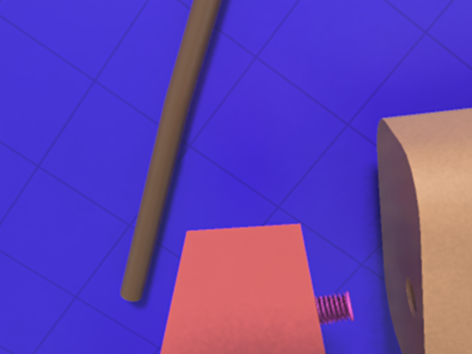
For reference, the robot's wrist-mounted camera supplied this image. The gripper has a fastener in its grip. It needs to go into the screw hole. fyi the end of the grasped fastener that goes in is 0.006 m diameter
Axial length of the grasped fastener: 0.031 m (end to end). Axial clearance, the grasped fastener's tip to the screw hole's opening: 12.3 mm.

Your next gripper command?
Tilt the fastener's rear end 4 degrees up in the image and 6 degrees closer to the camera, pivoting on its tip. Move the fastener 0.7 mm up in the image and 1.6 mm farther from the camera. Then push it straight in.
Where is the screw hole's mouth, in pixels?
(410, 297)
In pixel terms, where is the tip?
(351, 305)
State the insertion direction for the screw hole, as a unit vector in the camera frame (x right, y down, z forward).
[0.99, -0.11, -0.07]
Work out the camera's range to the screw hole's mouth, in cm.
12.2 cm
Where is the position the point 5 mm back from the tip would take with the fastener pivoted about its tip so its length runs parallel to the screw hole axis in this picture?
(326, 308)
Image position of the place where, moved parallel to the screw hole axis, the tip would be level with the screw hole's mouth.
(413, 300)
